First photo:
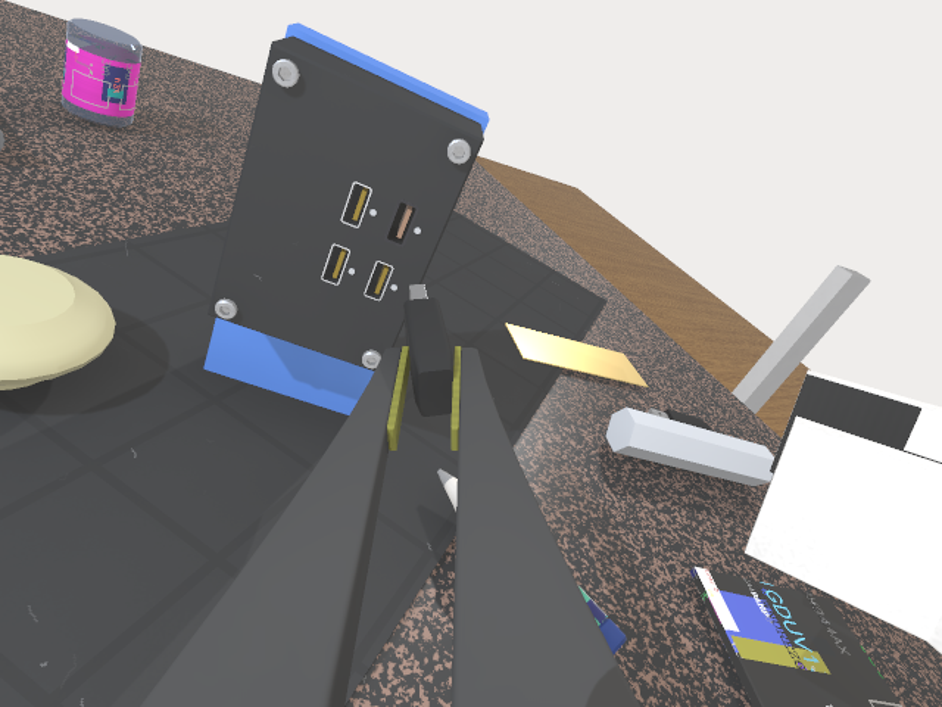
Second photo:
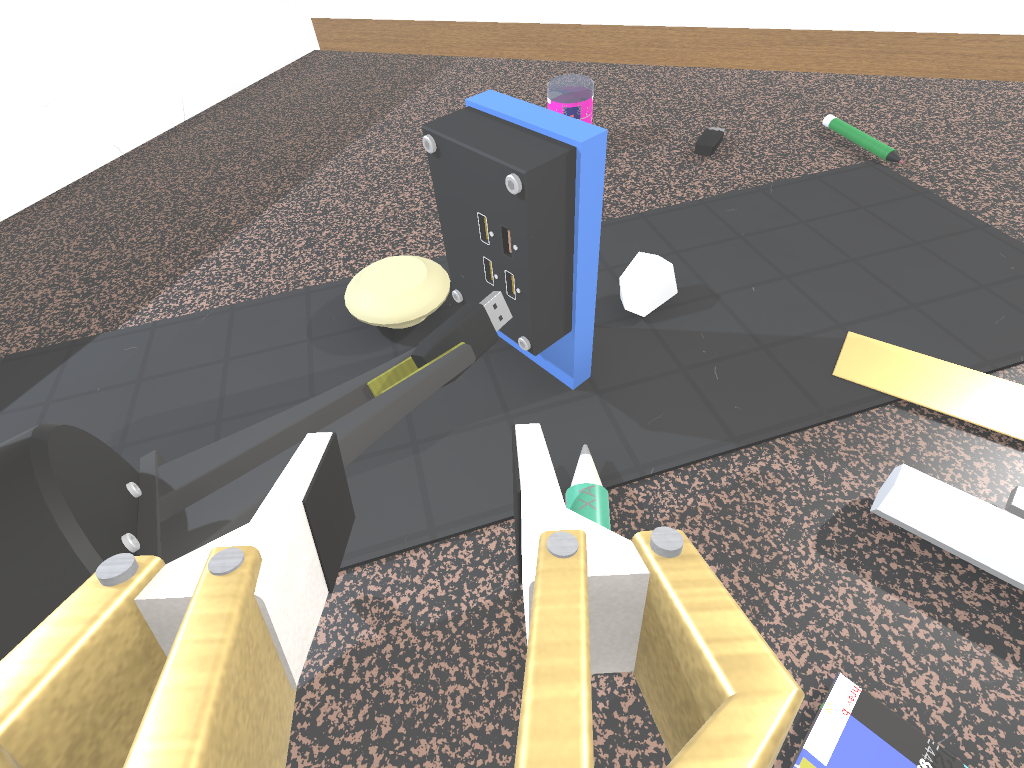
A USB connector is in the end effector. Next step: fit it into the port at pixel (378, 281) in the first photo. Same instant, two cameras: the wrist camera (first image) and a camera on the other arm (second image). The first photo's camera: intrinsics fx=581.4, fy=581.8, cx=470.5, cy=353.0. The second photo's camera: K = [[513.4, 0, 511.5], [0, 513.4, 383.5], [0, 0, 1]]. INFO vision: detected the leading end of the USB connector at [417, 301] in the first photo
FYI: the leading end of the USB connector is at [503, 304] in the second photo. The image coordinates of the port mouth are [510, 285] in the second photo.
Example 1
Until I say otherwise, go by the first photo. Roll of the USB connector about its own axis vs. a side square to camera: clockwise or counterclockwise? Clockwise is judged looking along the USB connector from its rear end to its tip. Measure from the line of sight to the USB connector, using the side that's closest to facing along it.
clockwise
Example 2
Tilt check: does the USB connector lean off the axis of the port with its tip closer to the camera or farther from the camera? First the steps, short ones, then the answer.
Tip at [417, 301]
30 mm back along its center line: [429, 360]
If it were straight, that would be at [411, 354]
The difference has a component of 4.3 px farther from the camera
At about 3.27 px/mm, that's 4.3 / 3.27 = 1.3 mm
Its rear end leans asin(1.3 / 30) = 2° that way, so its tip points closer to the camera
Answer: closer
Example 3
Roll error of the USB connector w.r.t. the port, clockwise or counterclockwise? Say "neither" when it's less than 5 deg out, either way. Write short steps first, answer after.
Across its tip, its midline runs from [410, 302] to [425, 300]
Matched to the port, that would run from [410, 299] to [424, 303]
So it's rolled about 24° counterclockwise
Answer: counterclockwise
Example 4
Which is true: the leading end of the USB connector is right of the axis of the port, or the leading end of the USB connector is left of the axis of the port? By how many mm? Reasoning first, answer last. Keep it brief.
Tip at [417, 301], port at [378, 281]
Gap along the axis ≈ 14.2 mm
Pushed straight in, it lands at [420, 281]
Its miss has a component of 40.8 px right
Scale that way ≈ 3.14 px/mm
Offset = 40.8 / 3.14 = 13.0 mm
Answer: 13.0 mm right
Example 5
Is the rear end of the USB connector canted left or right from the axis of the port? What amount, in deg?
10 deg right
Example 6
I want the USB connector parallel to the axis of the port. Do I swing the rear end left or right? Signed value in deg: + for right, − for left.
-10
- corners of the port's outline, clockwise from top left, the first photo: [377, 261], [392, 267], [379, 300], [364, 294]
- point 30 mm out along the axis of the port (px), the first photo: [366, 327]
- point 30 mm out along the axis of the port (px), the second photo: [454, 319]
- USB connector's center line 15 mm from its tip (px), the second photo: [478, 325]
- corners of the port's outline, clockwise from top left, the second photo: [505, 270], [513, 275], [515, 299], [507, 294]
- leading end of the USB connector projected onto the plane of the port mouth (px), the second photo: [529, 287]
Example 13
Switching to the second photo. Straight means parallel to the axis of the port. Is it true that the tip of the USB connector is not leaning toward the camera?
Yes
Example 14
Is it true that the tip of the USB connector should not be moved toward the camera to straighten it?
No
